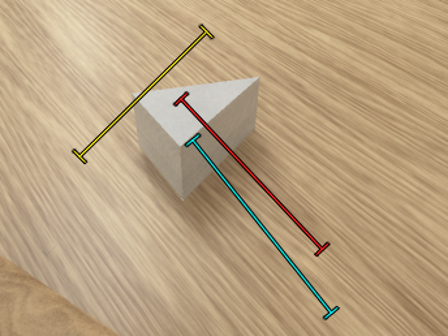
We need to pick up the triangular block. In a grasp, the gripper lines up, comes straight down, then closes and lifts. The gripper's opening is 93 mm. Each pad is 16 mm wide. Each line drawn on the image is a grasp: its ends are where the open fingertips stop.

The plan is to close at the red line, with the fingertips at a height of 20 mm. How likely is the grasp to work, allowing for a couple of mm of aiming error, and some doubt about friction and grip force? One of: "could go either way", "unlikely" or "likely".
likely
